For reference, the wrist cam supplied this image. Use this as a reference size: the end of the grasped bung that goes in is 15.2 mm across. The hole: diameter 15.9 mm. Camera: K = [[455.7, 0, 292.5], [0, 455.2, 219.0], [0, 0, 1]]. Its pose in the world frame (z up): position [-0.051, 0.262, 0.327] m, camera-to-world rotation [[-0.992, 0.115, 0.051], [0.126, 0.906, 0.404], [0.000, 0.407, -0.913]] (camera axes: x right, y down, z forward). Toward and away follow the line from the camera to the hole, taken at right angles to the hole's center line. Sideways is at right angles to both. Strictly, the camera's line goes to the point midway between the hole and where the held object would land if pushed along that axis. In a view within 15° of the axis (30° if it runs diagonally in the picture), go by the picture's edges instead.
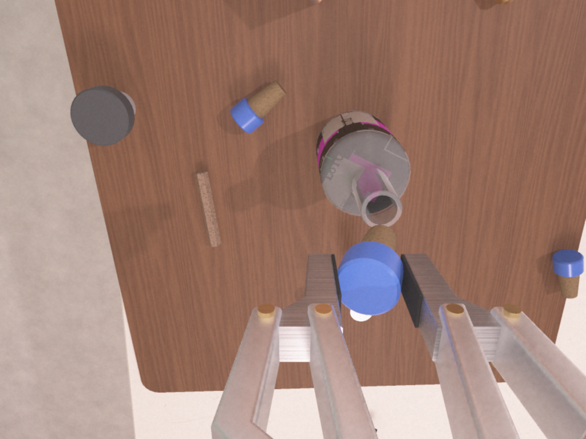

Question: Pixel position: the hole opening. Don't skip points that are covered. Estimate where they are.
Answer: (381, 210)

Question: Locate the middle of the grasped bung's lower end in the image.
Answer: (380, 238)

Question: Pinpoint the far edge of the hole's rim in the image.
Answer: (387, 223)

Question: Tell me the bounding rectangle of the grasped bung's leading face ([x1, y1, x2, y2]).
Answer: [366, 224, 395, 251]

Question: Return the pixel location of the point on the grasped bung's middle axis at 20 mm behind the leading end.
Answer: (373, 262)

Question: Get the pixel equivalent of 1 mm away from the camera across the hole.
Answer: 1.8

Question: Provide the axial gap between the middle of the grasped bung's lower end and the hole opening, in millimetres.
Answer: 50.4

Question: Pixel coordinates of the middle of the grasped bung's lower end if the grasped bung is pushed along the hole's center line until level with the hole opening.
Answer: (362, 192)

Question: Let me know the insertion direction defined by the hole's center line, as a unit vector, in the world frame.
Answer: [0.00, 0.00, -1.00]

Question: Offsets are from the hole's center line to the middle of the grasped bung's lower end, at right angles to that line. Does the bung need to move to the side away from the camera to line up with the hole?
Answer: Yes

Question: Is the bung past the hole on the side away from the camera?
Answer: No

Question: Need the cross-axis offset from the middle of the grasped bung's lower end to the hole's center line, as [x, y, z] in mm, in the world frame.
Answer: [-8.7, 10.7, 0.0]

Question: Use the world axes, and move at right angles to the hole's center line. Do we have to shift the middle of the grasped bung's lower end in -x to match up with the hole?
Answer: Yes

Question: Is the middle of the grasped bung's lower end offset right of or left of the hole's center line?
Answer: Left

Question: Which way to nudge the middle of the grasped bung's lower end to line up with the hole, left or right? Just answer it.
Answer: Right

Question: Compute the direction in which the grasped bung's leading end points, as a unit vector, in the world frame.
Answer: [-0.29, 0.03, -0.96]

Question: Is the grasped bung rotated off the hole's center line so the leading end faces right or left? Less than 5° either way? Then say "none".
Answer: Right
